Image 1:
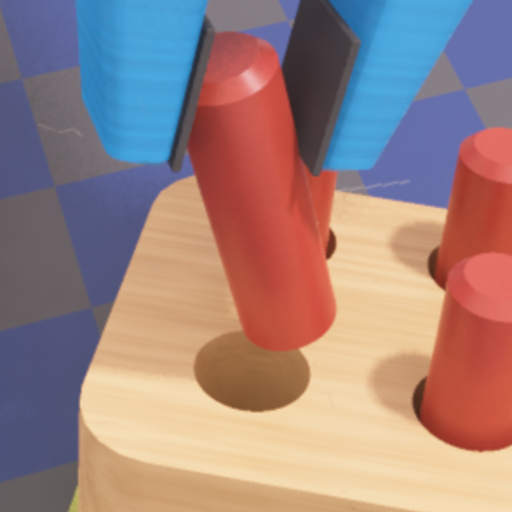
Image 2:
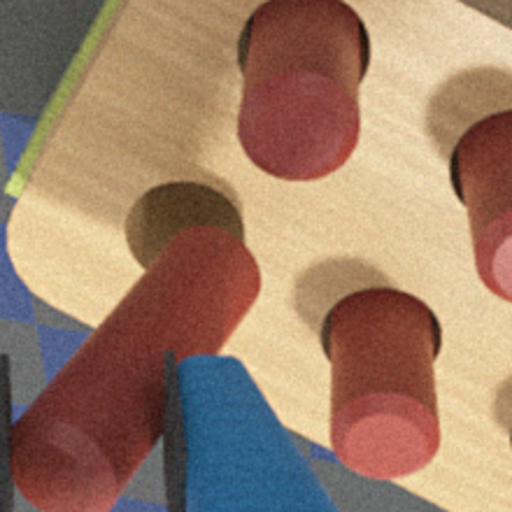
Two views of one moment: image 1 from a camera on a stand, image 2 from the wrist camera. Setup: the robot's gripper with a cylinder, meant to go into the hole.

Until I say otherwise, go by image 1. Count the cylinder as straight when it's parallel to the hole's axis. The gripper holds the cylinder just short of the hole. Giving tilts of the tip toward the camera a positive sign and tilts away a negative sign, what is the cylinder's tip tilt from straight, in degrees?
-7.5°

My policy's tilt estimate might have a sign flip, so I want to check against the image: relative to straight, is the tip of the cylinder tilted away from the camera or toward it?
The tip is tilted away from the camera.

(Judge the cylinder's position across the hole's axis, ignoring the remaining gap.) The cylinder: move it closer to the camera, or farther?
Closer

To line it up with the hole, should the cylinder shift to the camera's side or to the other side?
the camera's side

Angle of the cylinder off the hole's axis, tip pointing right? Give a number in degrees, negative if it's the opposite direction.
15.5
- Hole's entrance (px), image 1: (252, 370)
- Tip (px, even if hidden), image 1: (291, 322)
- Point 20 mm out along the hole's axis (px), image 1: (263, 265)
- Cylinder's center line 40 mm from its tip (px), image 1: (234, 115)
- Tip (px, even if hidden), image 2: (217, 264)
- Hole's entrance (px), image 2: (184, 234)
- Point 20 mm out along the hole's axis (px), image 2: (169, 310)
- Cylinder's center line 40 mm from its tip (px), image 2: (89, 430)
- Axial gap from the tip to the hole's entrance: 8.1 mm
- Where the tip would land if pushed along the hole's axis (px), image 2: (222, 235)
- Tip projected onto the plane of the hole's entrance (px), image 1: (286, 363)
